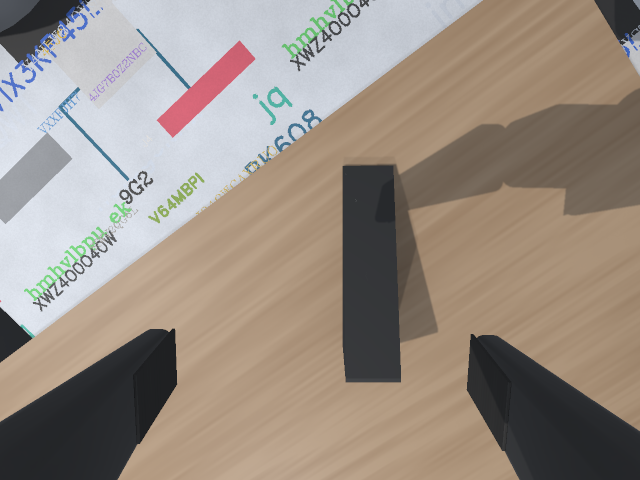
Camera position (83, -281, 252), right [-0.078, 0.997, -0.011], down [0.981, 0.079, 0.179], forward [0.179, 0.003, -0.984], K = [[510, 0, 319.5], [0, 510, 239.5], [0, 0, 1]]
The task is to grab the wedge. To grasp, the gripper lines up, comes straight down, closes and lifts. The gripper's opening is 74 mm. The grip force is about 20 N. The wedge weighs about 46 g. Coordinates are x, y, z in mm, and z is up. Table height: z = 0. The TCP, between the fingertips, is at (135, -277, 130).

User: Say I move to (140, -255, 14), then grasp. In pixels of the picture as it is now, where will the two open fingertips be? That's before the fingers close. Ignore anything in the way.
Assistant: (291, 272) and (446, 274)

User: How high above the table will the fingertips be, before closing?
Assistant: 14 mm

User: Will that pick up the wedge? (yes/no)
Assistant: yes
